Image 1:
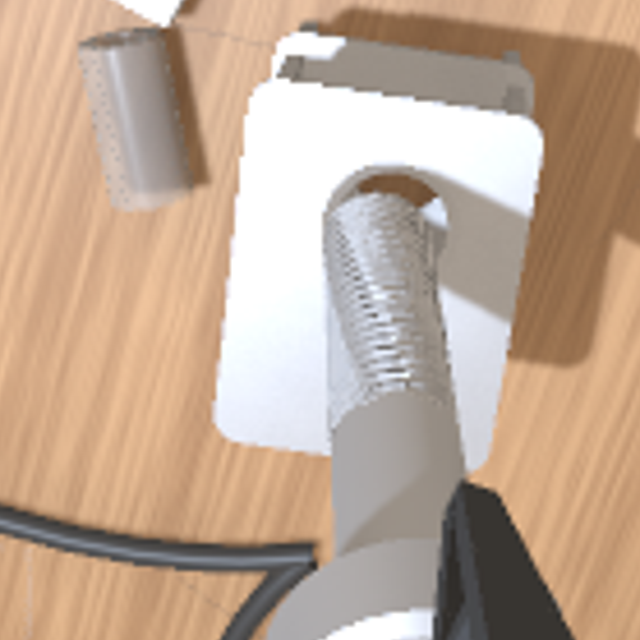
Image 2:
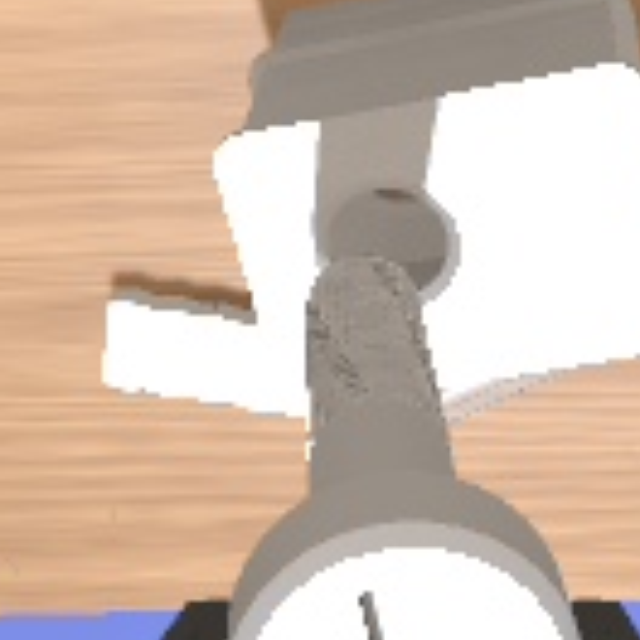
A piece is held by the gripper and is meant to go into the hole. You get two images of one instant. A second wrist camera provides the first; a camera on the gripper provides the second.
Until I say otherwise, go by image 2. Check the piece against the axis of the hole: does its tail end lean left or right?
right
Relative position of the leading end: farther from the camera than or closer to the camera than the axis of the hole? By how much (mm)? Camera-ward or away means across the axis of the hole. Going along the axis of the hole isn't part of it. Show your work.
Image 2: leading end at (362, 307), hole at (387, 247)
Image 1: leading end at (376, 237), hole at (391, 229)
Let g be the gap along the axis, d the offset away from image 2's camera, and s the offset to the right in image 2
s ≈ -2.1 mm
In image 2 it looks 8.5 mm out along the axis: 0.46 g + 0.89 d + 0.01 s = 8.5
In image 1 it looks 1.5 mm out along the axis: 0.34 g - 0.35 d + 0.88 s = 1.5
Solving: g = 12.9 mm, d = 2.9 mm
Answer: farther, 2.9 mm
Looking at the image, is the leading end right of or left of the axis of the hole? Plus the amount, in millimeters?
left, 2.1 mm
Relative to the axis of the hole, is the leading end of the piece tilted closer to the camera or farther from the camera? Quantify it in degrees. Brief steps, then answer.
Leading end at (362, 307)
50 mm back along its center line: (380, 464)
If it were straight, that would be at (323, 529)
The difference has a component of 67.2 px closer to the camera
At about 7.67 px/mm, that's 67.2 / 7.67 = 8.8 mm
Its tail end leans asin(8.8 / 50) = 10° that way, so its leading end points farther from the camera
Answer: farther, 10°
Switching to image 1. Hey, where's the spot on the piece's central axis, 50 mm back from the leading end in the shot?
(396, 446)
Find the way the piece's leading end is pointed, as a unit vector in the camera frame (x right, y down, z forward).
[-0.09, -0.48, 0.87]
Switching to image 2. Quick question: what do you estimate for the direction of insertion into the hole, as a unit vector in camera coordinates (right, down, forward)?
[0.04, -0.39, 0.92]
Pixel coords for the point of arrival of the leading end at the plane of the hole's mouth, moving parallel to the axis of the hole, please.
(369, 263)
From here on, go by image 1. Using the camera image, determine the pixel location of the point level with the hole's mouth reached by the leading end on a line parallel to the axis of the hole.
(381, 208)
